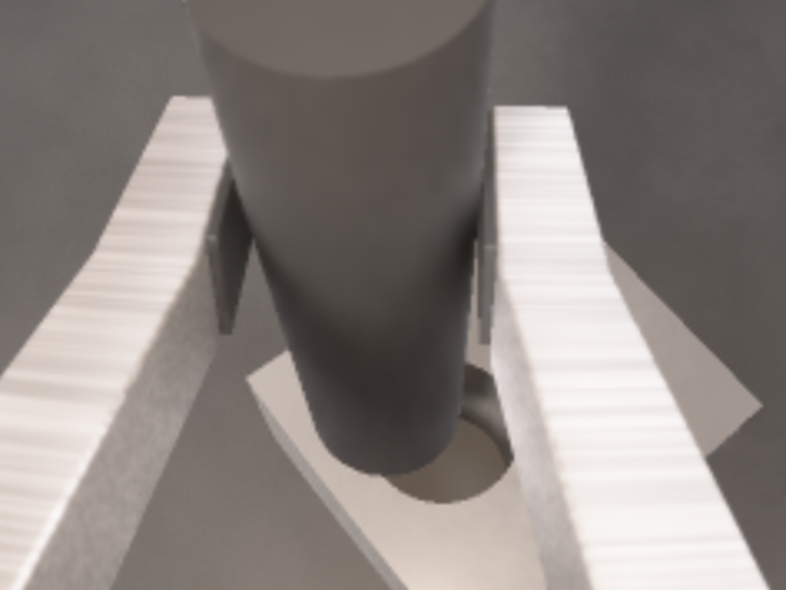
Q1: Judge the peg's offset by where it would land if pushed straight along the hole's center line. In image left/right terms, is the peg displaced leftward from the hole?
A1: Yes
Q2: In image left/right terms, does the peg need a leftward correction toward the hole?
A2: No
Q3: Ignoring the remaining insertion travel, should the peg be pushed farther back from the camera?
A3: No.
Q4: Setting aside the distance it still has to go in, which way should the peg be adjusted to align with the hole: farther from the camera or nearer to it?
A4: Nearer
